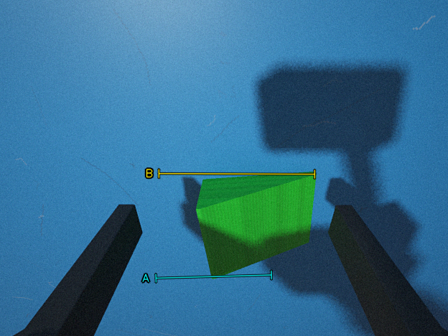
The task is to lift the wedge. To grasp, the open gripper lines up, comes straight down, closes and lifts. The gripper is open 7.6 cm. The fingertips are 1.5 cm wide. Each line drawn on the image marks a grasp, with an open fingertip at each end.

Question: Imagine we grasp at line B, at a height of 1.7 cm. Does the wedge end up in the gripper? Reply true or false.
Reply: false
